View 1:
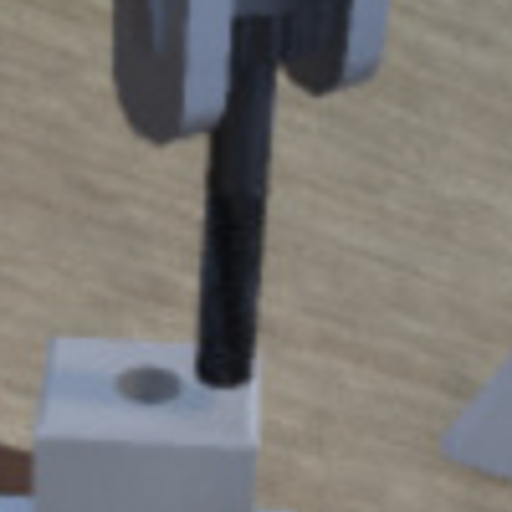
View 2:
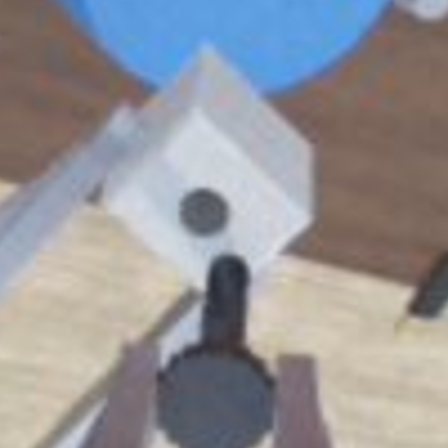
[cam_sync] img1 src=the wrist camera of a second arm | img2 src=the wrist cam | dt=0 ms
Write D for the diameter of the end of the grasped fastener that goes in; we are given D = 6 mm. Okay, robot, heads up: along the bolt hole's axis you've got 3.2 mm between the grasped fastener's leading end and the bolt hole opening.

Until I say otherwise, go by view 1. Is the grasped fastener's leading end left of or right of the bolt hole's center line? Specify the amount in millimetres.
Right, 7 mm
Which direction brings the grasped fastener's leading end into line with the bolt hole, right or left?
Left
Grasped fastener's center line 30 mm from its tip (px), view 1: (243, 83)
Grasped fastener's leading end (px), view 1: (223, 375)
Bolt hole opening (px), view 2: (204, 213)
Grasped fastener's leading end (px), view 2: (229, 272)
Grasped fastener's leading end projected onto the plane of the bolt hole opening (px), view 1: (221, 403)
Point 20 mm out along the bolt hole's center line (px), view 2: (195, 273)
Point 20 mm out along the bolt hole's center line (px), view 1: (155, 202)
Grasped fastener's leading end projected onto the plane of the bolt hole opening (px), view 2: (230, 262)
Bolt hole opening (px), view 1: (148, 384)
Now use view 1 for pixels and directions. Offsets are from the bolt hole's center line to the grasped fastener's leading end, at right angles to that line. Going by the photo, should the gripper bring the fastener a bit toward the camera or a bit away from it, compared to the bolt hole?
A bit away from the camera, 3 mm.
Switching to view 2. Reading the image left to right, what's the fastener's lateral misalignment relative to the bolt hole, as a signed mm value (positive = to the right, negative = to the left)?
+4 mm
